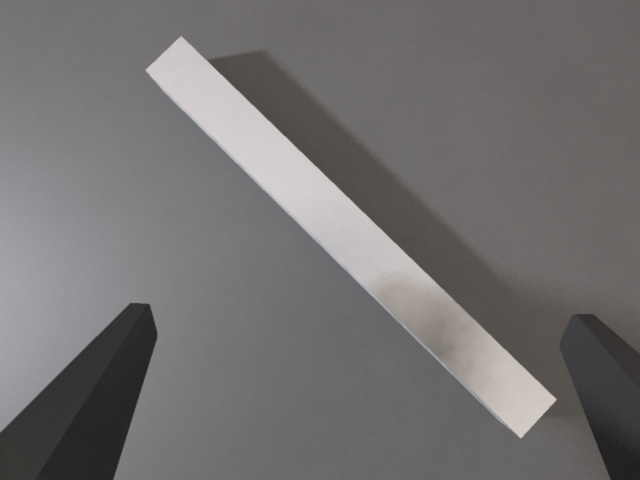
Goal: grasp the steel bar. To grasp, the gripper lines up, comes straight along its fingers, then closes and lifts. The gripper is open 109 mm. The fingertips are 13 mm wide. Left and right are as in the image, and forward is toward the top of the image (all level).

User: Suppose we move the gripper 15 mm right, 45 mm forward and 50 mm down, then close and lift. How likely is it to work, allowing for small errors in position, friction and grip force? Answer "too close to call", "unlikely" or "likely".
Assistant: unlikely

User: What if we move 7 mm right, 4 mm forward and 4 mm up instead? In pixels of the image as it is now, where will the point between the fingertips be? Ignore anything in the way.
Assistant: [386, 309]

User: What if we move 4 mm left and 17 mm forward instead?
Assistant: [344, 259]
